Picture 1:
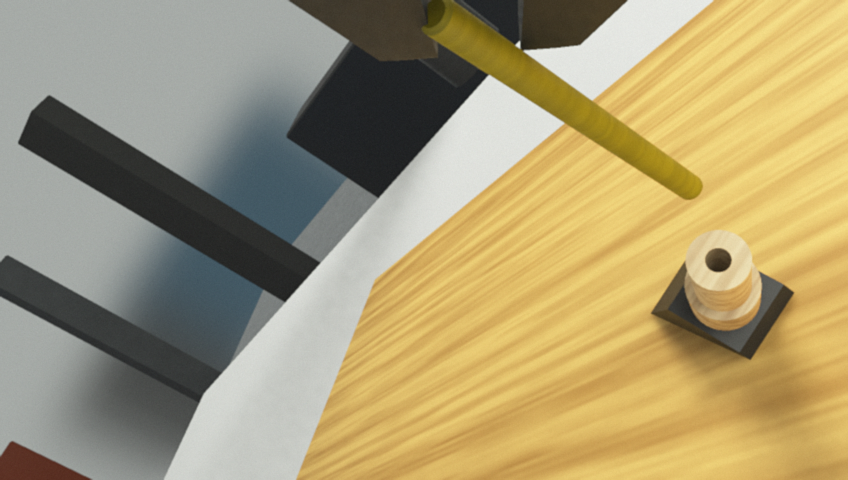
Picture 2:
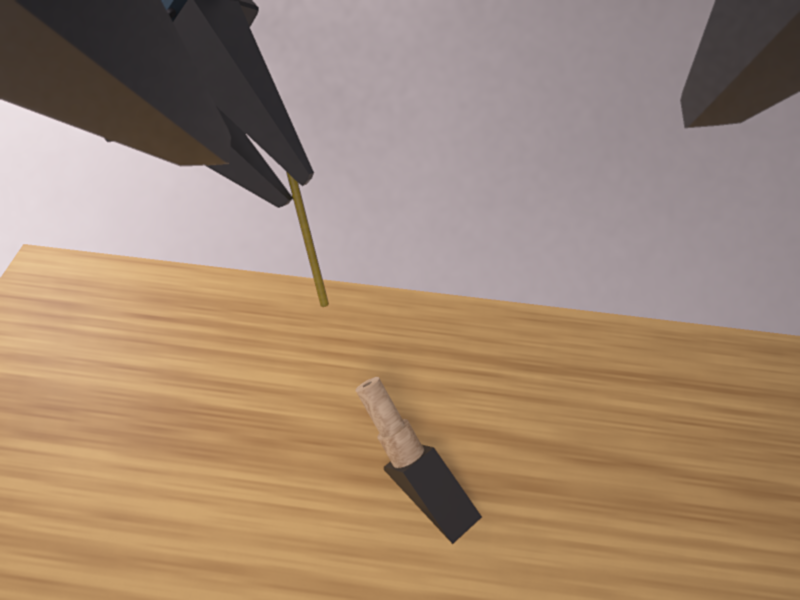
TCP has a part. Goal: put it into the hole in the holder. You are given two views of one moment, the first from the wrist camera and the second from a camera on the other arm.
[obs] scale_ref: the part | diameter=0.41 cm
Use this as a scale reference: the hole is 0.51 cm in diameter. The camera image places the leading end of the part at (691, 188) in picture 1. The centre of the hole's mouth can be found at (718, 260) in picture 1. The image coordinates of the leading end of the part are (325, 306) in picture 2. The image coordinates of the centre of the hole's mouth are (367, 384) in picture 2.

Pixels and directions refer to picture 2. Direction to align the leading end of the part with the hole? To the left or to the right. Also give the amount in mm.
left, 1 mm
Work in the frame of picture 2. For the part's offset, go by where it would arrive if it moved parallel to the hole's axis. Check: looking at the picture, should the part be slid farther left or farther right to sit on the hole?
Farther left
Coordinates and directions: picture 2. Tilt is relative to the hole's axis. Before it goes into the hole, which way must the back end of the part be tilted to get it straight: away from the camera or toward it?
The back end must be tilted 10° away from the camera.
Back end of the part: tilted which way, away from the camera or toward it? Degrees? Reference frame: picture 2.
Toward the camera, 10°
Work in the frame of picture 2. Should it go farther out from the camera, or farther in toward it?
Farther out from the camera, 3 mm.
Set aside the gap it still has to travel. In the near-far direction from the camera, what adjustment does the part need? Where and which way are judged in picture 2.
Move it farther from the camera.
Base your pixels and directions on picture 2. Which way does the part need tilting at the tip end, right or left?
Right
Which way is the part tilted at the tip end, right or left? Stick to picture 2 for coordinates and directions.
Left
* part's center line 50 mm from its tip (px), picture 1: (515, 69)
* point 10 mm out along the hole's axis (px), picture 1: (716, 248)
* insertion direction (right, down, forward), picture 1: [0.37, 0.25, 0.90]
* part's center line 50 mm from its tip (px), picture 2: (297, 197)
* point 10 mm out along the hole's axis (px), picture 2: (357, 366)
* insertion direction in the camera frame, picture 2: [0.47, 0.86, 0.18]
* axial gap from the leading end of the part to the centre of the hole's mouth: 42 mm
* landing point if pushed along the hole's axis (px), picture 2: (369, 384)
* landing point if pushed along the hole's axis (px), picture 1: (705, 251)
